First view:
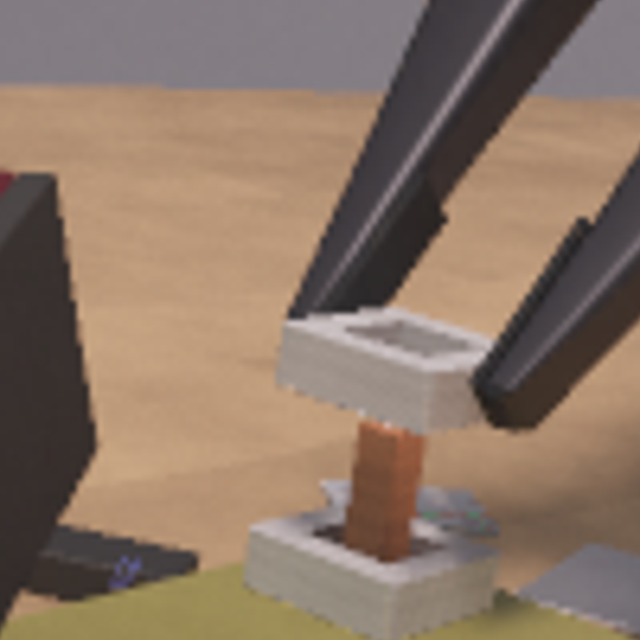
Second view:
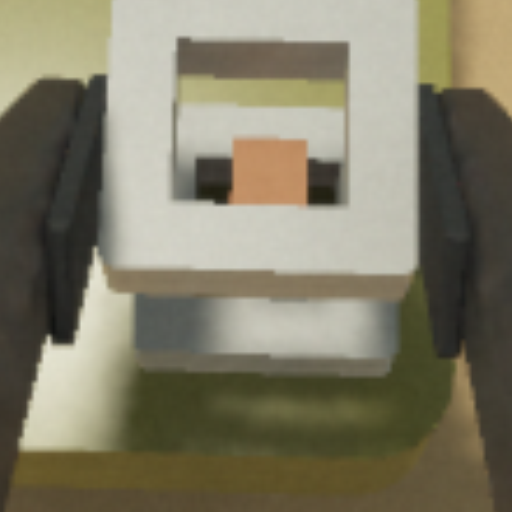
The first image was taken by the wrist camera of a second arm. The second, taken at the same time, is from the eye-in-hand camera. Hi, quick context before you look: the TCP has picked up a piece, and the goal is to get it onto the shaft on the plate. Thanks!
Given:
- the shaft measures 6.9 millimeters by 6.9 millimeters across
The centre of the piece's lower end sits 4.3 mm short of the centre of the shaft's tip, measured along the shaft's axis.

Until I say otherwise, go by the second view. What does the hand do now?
It's lined up and straight, so guide it straight on.
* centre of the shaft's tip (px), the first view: (393, 427)
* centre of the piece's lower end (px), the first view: (403, 399)
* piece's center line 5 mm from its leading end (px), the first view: (409, 364)
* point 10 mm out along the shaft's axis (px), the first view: (404, 358)
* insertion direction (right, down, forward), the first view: [-0.19, 0.96, 0.18]
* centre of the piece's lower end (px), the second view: (259, 156)
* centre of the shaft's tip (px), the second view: (269, 173)
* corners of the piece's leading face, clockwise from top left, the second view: (121, 18), (406, 25), (407, 302), (104, 294)
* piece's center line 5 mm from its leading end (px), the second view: (260, 136)
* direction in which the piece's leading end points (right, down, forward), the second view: [0.01, 0.34, 0.94]
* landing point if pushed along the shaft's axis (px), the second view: (259, 172)
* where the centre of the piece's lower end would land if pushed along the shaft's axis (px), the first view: (398, 429)
